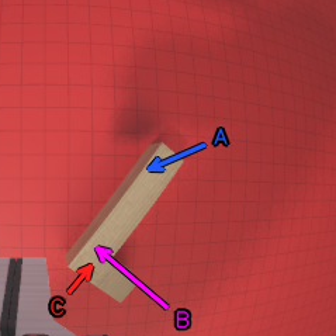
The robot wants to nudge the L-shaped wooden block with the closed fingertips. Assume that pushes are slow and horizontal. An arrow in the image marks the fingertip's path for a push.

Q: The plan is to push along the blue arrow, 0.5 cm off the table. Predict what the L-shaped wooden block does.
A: It slides, and turns counterclockwise by about 20° (seen from above).
